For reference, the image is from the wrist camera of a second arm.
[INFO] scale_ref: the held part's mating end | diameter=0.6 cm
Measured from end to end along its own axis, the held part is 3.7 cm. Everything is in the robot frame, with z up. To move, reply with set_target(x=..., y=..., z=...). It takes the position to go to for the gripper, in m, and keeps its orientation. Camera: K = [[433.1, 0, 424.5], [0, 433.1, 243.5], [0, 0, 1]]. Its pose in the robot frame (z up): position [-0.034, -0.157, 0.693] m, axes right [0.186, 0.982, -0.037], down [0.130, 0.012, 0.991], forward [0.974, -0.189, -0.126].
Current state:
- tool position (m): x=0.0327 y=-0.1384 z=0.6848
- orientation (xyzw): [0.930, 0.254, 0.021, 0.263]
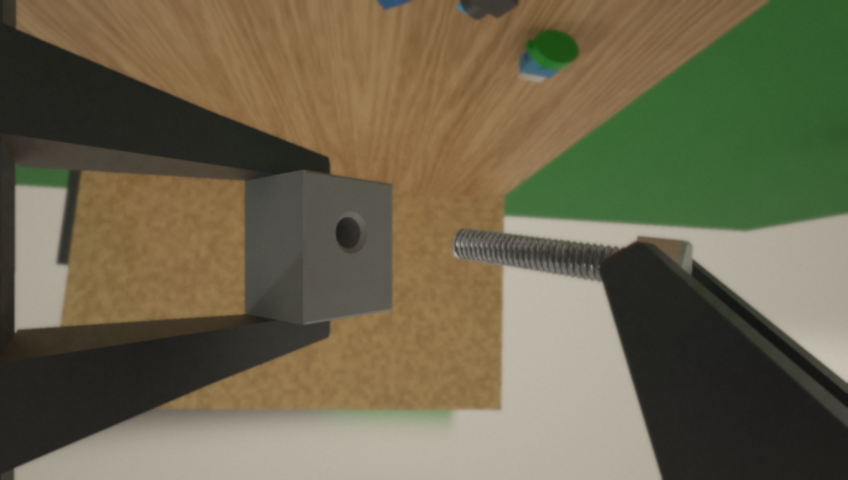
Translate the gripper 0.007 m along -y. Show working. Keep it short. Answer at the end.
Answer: Now at x=0.0327 y=-0.1384 z=0.6848
Move by x=0.0000 y=-0.0070 z=0.0000
x: 0.0327 + 0.0000 = 0.0327
y: -0.1384 - 0.0070 = -0.1454
z: 0.6848 + 0.0000 = 0.6848
Answer: set_target(x=0.0327, y=-0.1454, z=0.6848)
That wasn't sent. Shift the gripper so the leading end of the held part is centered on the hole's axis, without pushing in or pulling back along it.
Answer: set_target(x=0.0288, y=-0.1404, z=0.6828)
